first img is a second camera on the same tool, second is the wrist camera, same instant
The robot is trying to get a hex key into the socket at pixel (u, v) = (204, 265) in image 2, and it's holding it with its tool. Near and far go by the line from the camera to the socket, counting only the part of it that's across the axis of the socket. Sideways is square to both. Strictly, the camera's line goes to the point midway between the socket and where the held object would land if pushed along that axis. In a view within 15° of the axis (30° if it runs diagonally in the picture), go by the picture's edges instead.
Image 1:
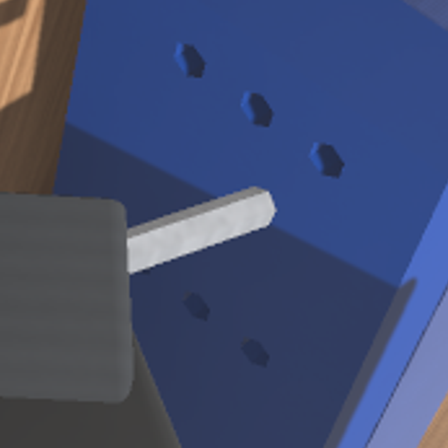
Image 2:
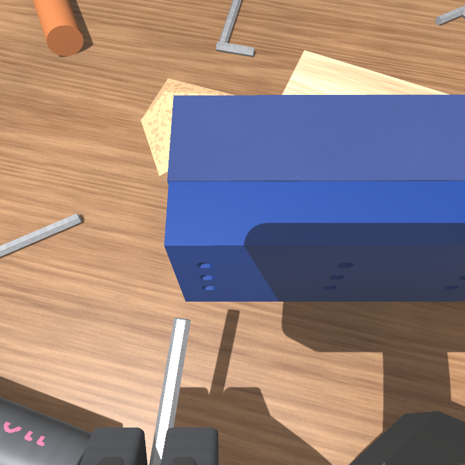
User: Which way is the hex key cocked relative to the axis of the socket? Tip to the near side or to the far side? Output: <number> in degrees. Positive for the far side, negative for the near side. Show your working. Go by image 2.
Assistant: If it were straight, the hex key would be seen about 77° from end-on
It's seen about 92° from end-on
Its back end leans 92 - 77 = 15° to the far side, so its tip points to the near side
Answer: -15
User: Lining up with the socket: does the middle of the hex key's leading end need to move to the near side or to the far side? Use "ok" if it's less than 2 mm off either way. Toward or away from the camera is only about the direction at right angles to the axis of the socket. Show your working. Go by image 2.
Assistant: Image 2: tip at (182, 318), socket at (204, 265)
Image 1: tip at (263, 205), socket at (326, 160)
Let g be the gap along the axis, d the offset away from image 2's camera, and s the offset to the right in image 2
s ≈ -4.1 mm
In image 2 it looks 10.6 mm out along the axis: 0.94 g + 0.35 d + 0.01 s = 10.6
In image 1 it looks -0.5 mm across the axis (down is positive): -0.97 d + 0.26 s = -0.5
Solving: g = 11.5 mm, d = -0.6 mm
Answer: ok
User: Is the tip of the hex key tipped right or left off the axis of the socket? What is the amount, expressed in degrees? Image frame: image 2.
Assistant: Right, 7 degrees
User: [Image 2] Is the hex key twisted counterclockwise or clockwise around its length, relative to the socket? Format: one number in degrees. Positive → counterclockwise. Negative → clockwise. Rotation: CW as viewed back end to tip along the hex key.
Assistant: 0
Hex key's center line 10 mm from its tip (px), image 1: (169, 237)
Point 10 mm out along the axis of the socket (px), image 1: (255, 219)
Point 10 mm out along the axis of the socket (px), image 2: (203, 312)
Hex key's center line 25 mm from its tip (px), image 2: (160, 452)
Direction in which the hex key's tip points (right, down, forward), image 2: [0.15, -0.97, 0.17]
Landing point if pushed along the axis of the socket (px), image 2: (185, 263)
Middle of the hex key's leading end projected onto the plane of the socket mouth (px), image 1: (346, 135)
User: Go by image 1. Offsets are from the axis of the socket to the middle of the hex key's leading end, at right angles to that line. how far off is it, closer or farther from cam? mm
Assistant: closer, 4.1 mm
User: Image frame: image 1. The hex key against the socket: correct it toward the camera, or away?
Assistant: away
